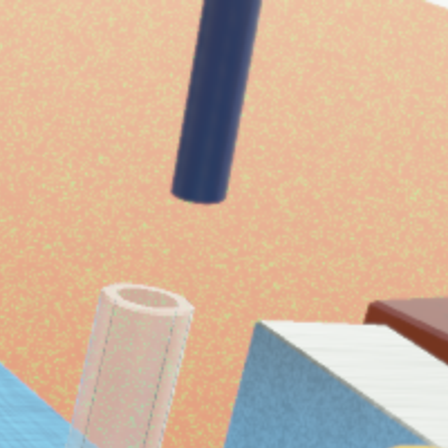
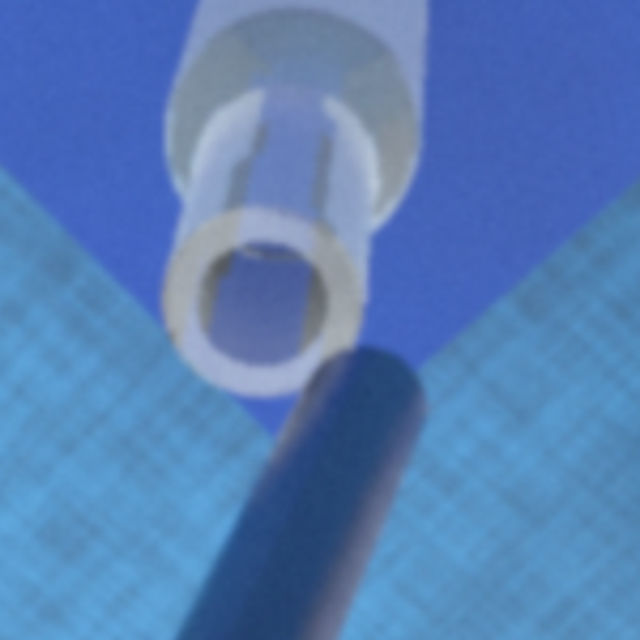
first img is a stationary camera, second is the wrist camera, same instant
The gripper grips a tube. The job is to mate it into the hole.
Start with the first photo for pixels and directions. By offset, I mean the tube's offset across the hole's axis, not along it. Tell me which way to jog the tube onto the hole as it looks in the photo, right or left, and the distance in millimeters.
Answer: Left, 3.7 millimeters
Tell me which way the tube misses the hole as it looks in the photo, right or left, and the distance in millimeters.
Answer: Right, 3.7 millimeters
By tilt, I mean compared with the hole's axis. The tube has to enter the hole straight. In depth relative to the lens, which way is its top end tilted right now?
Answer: Toward the lens
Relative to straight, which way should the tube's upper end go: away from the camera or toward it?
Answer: Its upper end should go away from the camera.
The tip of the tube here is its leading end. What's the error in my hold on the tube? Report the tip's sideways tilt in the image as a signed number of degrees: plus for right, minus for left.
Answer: 3°
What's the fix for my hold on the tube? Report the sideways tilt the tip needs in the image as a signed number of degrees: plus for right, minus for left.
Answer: -3°
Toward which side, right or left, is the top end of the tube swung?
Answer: left
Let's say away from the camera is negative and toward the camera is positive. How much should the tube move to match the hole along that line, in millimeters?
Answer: +6.8 mm
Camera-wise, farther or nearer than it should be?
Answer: Farther
